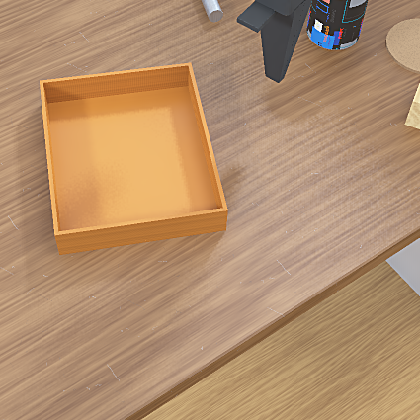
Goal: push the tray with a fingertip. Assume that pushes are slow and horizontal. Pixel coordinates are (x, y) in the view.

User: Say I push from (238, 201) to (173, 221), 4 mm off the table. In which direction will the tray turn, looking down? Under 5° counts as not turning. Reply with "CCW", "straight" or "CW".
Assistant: CW
